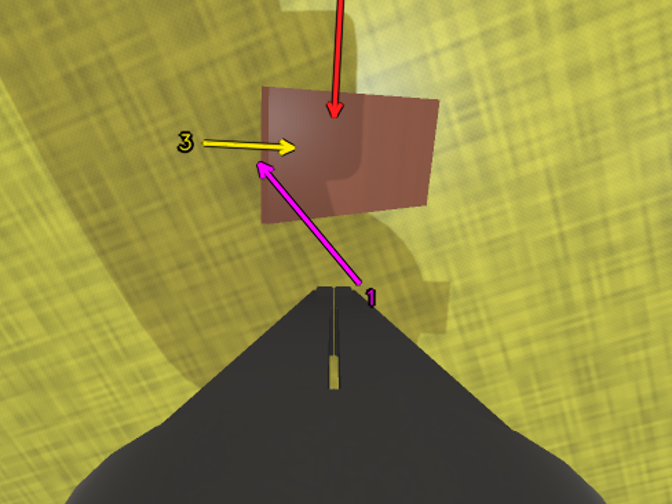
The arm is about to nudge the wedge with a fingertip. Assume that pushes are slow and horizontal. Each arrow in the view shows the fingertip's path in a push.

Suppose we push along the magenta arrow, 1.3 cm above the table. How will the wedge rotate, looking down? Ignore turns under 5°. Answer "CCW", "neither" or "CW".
CW
